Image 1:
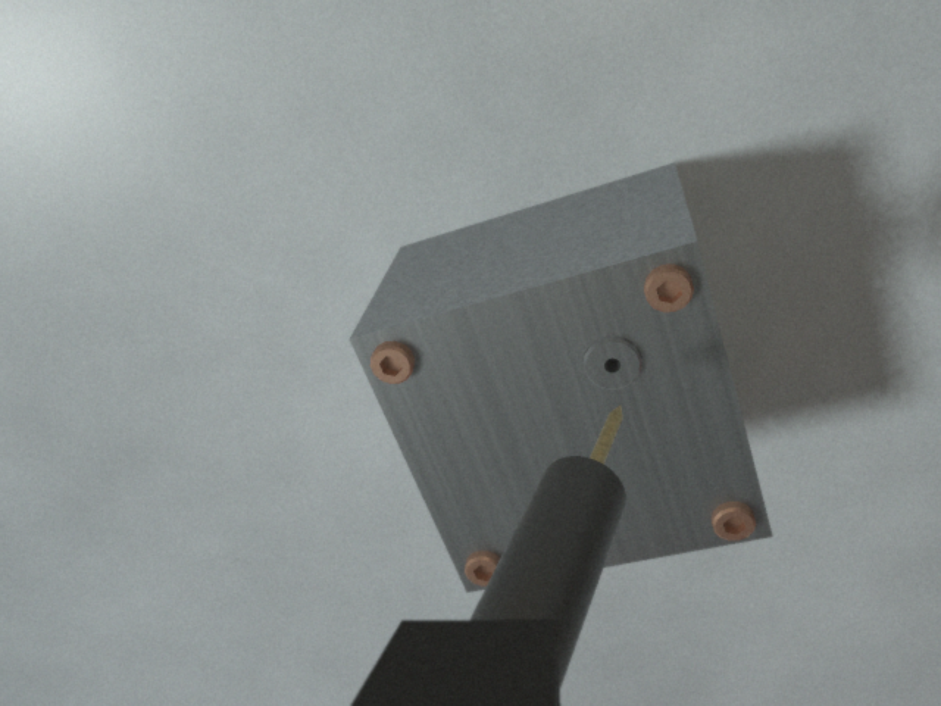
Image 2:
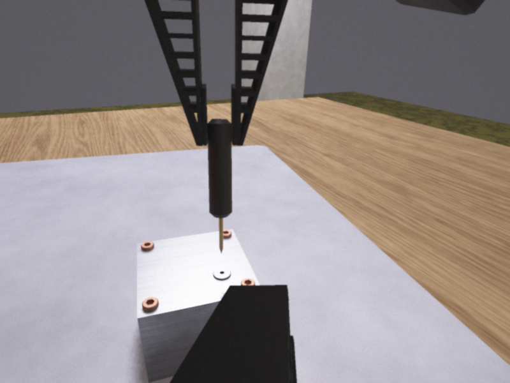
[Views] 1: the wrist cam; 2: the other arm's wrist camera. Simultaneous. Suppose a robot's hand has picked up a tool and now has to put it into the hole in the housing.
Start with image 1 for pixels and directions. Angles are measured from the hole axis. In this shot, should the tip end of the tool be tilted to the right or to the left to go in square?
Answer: It should be tilted to the left.
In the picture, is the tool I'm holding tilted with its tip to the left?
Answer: No
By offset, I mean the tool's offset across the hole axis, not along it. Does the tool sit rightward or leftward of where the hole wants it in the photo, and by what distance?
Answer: Rightward, 0.9 mm
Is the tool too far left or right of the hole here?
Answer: right
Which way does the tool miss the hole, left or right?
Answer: right
